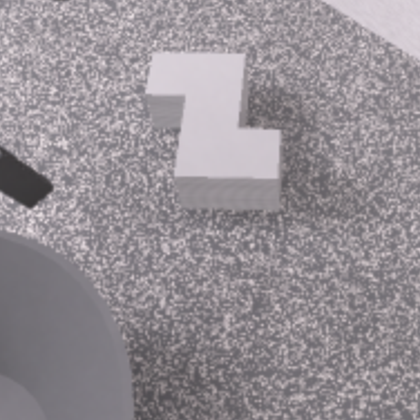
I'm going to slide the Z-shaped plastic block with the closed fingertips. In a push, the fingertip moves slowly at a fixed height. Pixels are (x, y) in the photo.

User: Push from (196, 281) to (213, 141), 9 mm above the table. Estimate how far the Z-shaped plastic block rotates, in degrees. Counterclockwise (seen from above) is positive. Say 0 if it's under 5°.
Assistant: 0
